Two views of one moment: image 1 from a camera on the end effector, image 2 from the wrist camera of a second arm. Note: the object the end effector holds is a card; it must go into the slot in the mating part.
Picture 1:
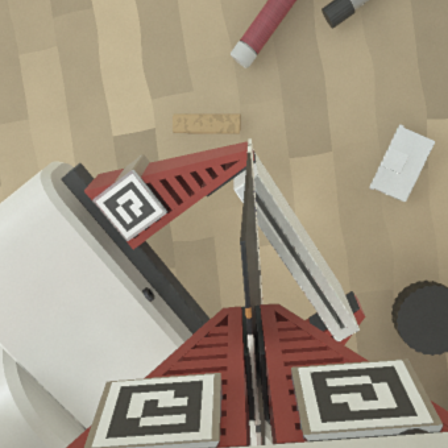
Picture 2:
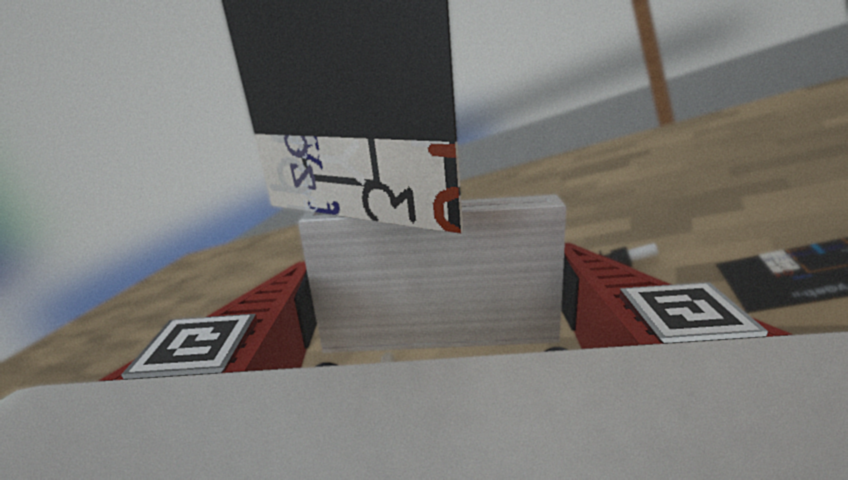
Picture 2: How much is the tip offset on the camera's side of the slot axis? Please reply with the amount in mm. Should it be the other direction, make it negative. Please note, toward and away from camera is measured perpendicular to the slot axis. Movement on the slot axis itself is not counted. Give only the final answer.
3.2
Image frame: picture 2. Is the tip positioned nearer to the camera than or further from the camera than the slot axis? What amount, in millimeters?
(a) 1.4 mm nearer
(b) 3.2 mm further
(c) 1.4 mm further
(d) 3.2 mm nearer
d
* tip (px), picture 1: (256, 229)
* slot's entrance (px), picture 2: (430, 206)
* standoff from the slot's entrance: 0.2 mm
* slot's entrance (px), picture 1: (300, 263)
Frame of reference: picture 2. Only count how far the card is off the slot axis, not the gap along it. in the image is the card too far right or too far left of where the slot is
too far left
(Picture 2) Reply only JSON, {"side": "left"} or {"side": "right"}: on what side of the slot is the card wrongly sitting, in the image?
{"side": "left"}
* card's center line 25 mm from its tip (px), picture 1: (256, 260)
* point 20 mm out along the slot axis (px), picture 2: (424, 120)
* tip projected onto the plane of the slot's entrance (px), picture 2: (355, 218)
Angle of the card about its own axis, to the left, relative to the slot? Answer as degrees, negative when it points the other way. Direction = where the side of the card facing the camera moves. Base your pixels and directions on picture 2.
29
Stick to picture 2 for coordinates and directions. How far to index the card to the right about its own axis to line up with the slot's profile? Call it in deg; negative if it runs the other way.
29
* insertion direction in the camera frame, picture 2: [0.07, 0.92, 0.38]
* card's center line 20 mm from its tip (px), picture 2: (340, 129)
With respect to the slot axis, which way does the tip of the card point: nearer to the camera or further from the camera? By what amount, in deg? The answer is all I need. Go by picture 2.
2° further
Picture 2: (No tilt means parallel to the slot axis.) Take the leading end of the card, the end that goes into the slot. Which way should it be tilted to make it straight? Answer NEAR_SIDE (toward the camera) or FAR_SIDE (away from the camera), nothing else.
NEAR_SIDE
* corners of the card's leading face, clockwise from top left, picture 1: (248, 144), (252, 143), (263, 306), (260, 306)
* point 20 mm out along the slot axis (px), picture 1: (308, 289)
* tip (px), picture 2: (355, 217)
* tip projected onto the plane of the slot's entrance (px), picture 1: (256, 229)
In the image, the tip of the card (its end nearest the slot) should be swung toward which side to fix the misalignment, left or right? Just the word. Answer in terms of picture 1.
left
